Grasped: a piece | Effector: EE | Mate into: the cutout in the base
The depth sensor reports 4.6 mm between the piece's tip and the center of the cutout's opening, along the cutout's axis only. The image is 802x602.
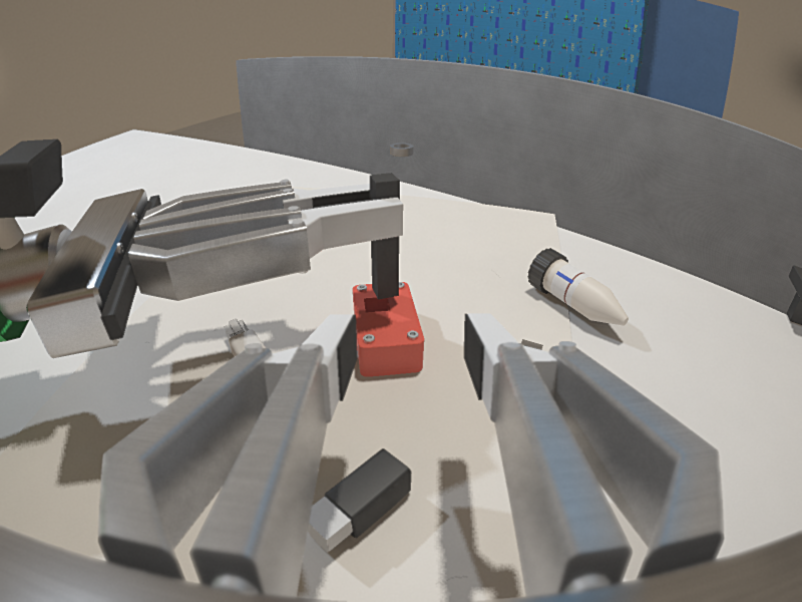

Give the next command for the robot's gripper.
Turn the piece 10.5° clockwise, as seen from its tail end. Move the piece 4.7 mm left and 4.7 mm to the near side. Then slide it straight in.
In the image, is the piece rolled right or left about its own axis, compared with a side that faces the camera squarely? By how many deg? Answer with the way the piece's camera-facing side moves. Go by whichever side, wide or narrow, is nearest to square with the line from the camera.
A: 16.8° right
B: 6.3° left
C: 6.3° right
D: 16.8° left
A
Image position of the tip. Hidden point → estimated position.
(385, 292)
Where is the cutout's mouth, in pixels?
(376, 304)
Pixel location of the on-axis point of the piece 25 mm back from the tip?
(384, 251)
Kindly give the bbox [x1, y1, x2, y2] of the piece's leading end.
[372, 285, 398, 299]
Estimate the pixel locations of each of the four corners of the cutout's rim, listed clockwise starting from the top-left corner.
(363, 298), (387, 296), (390, 310), (365, 312)
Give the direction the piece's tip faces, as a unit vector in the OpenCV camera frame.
[-0.01, 0.81, 0.58]
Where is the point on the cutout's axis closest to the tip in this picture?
(376, 297)
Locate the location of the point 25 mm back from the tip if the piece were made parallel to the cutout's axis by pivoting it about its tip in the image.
(384, 251)
